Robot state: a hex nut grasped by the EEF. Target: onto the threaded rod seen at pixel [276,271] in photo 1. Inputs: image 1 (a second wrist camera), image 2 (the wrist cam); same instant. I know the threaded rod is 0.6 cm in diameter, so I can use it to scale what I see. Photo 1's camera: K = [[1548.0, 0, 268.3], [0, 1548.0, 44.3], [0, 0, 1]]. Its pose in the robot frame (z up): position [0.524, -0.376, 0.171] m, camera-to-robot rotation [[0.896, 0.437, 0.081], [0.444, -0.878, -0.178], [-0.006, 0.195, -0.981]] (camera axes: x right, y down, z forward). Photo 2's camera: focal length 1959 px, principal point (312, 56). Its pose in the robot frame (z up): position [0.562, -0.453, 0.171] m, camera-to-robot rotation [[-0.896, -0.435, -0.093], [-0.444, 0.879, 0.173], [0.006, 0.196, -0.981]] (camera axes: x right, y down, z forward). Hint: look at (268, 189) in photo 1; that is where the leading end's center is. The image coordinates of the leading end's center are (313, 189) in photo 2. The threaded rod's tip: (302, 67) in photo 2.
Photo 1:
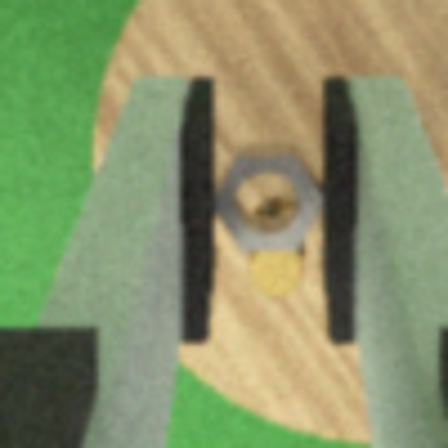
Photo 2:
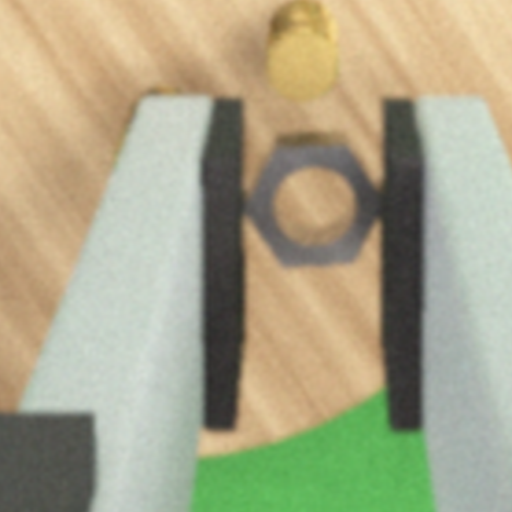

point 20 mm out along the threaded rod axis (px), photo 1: (276, 346)
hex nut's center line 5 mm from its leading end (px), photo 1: (267, 203)
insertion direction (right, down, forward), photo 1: [0.01, -0.20, 0.98]
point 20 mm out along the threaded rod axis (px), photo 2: (302, 125)
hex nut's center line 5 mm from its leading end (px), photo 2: (314, 206)
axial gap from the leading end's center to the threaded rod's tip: 2.2 mm
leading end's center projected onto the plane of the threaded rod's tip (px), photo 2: (313, 182)
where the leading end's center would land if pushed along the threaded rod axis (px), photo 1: (268, 182)

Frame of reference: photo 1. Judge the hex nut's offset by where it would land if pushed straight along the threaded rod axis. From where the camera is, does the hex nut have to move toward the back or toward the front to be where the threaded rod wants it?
back

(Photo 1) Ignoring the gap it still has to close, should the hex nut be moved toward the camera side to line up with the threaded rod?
No
